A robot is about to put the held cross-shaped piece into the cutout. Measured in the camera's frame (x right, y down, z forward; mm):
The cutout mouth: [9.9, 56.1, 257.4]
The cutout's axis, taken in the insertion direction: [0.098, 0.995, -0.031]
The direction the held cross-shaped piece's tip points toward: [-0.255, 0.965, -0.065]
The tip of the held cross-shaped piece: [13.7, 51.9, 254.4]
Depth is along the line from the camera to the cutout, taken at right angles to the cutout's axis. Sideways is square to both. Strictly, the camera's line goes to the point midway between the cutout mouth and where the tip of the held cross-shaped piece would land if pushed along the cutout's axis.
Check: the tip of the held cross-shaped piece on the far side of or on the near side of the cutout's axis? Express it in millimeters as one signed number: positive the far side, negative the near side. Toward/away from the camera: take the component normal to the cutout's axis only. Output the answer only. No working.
-3
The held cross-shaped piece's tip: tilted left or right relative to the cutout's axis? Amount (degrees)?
20 degrees left
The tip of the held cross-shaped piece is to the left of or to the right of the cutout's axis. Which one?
right
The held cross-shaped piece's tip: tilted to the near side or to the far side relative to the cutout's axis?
near side
